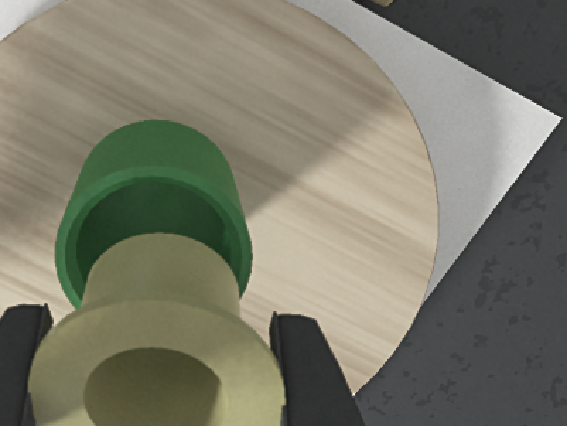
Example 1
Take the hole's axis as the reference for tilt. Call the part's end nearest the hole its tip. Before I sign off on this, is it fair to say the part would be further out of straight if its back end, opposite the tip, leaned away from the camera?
Yes
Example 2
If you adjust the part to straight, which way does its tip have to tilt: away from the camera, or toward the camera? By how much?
Away from the camera, 7.5 degrees
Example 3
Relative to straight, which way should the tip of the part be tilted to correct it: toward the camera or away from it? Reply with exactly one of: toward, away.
away
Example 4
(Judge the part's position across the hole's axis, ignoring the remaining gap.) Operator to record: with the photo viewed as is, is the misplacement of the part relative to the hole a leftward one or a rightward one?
Rightward
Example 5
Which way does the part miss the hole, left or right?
right
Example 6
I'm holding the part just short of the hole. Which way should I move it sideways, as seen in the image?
Left.
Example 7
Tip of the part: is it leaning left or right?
Right.
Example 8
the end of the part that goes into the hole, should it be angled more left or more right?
left
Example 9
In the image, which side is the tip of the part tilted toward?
Right
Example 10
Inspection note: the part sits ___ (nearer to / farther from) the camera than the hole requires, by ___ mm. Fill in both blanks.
Farther from, 6 mm
